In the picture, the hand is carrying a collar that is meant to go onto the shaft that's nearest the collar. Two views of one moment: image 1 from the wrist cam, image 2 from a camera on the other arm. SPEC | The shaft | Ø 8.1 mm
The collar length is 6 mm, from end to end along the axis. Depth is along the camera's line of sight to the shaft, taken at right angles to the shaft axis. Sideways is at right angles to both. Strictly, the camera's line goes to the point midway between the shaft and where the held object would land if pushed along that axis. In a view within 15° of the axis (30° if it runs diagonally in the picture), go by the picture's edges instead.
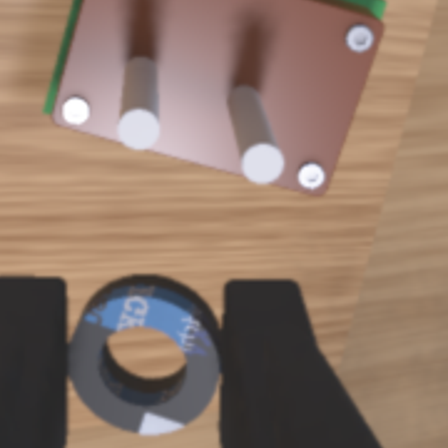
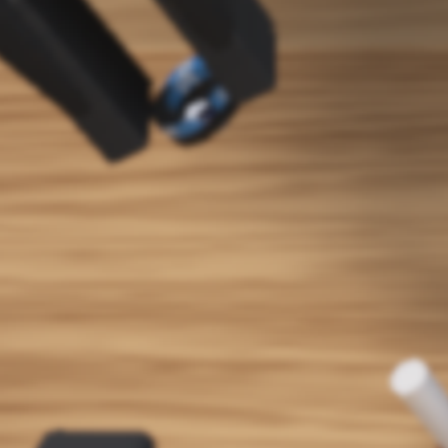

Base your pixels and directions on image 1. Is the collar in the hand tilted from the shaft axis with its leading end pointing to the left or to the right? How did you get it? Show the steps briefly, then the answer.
Leading end at [149, 339]
10 mm back along its center line: [137, 384]
If it were straight, that would be at [149, 384]
The difference has a component of 12.4 px to the left
At about 9.1 px/mm, that's 12.4 / 9.1 = 1.4 mm
Its back end leans asin(1.4 / 10) = 8° that way, so its leading end points to the right
Answer: Right

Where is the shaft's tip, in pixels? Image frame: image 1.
[138, 129]

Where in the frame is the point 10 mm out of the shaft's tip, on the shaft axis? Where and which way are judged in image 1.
[138, 145]

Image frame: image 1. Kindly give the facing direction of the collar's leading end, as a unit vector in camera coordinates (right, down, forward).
[0.14, -0.28, 0.95]

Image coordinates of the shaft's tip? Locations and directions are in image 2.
[408, 376]

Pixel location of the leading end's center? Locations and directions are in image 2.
[210, 110]

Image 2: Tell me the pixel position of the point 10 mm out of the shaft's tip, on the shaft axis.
[387, 349]

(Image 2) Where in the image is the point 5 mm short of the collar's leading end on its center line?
[192, 93]

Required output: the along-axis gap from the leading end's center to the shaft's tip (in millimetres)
83.5 mm

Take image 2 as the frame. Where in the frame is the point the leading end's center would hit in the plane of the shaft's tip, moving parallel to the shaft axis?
[418, 372]

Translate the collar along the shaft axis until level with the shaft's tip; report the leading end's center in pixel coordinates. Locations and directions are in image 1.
[150, 129]
